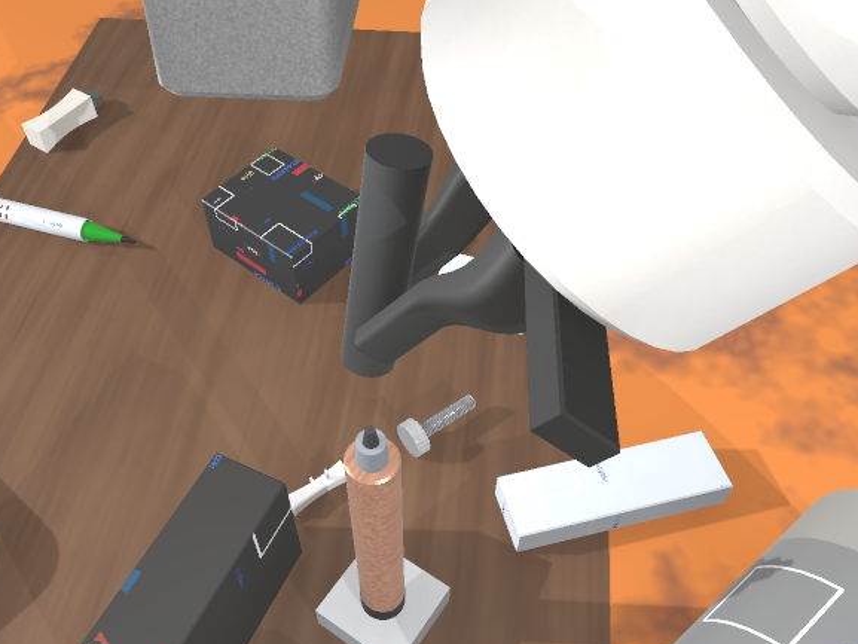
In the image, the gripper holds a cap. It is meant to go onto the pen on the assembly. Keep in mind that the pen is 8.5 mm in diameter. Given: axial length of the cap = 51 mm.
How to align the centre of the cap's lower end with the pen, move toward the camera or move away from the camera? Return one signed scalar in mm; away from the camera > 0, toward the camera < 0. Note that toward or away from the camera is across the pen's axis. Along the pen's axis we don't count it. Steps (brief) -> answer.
Lower end at [368, 358], pen at [370, 430]
Gap along the axis ≈ 25.1 mm
Pushed straight on, it lands at [372, 422]
Its miss has a component of 7.6 px away from the camera
Scale that way ≈ 3.53 px/mm
Offset = 7.6 / 3.53 = 2.2 mm
So: -2.2

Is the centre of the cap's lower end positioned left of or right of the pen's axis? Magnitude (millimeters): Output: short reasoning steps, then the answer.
Lower end at [368, 358], pen at [370, 430]
Gap along the axis ≈ 25.1 mm
Pushed straight on, it lands at [372, 422]
Its miss has a component of 3.5 px right
Scale that way ≈ 4.19 px/mm
Offset = 3.5 / 4.19 = 0.8 mm
So: right, 0.8 mm

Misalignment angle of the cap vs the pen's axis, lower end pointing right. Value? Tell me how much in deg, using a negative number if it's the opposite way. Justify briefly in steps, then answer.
Lower end at [368, 358]
50 mm back along its center line: [398, 157]
If it were straight, that would be at [355, 179]
The difference has a component of 45.0 px right
At about 5.79 px/mm, that's 45.0 / 5.79 = 7.8 mm
Its upper end leans asin(7.8 / 50) = 9° that way, so its lower end points left
So: -9

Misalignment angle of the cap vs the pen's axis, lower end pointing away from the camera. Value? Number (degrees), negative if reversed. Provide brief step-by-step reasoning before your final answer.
If it were straight, the cap would be seen about 38° from end-on
It's seen about 45° from end-on
Its upper end leans 45 - 38 = 7° away from the camera, so its lower end points toward the camera
So: -7

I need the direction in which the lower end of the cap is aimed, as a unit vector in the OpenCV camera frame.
[-0.10, 0.71, 0.69]

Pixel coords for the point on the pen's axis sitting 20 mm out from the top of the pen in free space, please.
[366, 380]
